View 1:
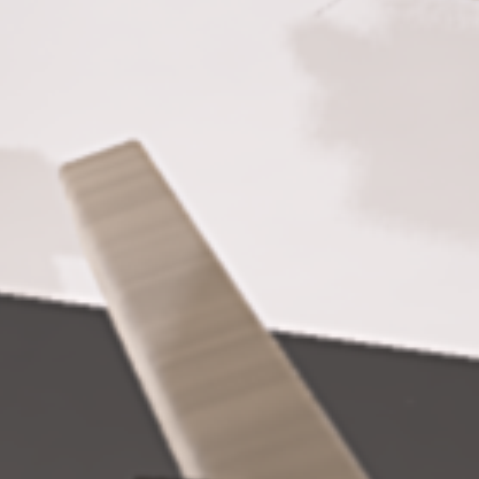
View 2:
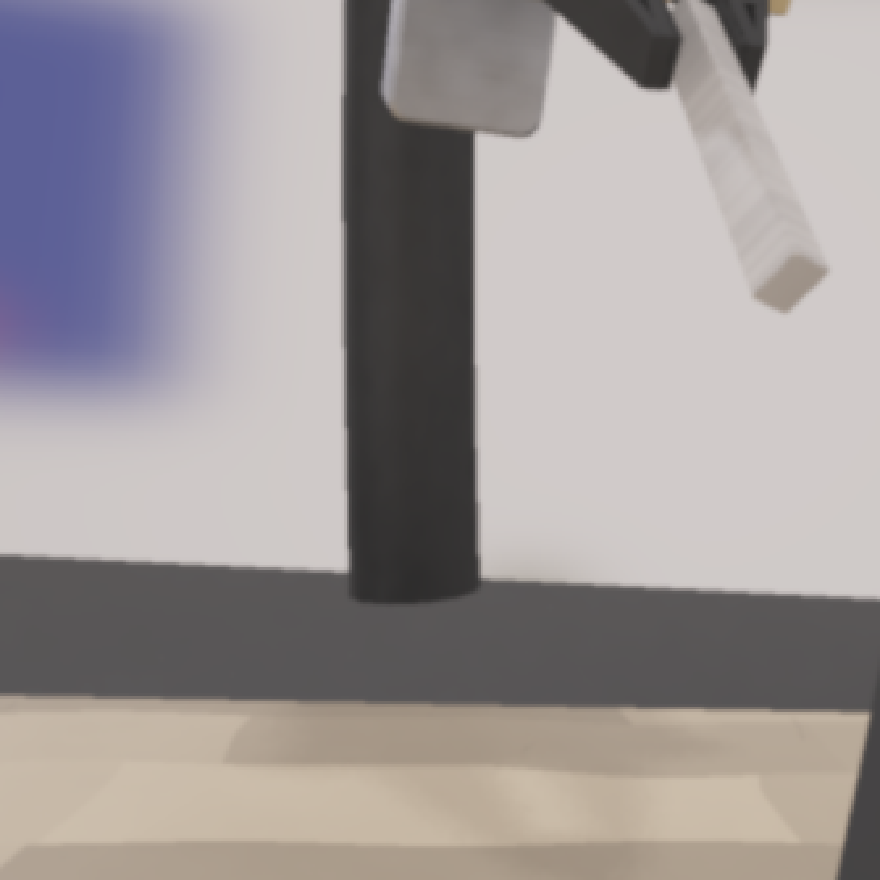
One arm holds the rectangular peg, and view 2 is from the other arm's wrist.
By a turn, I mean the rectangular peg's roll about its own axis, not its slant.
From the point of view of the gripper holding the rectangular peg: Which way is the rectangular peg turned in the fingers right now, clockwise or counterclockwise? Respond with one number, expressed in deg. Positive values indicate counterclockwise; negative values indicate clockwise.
26
